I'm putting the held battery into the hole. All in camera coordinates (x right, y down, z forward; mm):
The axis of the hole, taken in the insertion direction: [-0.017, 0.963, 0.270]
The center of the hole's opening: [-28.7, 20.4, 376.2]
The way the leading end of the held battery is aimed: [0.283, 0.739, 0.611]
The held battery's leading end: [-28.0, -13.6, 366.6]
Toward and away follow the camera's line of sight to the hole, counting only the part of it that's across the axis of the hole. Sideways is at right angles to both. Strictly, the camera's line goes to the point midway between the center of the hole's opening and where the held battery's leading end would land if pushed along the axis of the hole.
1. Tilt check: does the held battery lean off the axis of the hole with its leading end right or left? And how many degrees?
Right, 19°

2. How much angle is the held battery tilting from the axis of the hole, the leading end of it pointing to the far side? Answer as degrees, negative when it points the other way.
+23

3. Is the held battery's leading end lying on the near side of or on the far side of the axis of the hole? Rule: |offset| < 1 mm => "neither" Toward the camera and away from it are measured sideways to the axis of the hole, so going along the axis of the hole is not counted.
neither
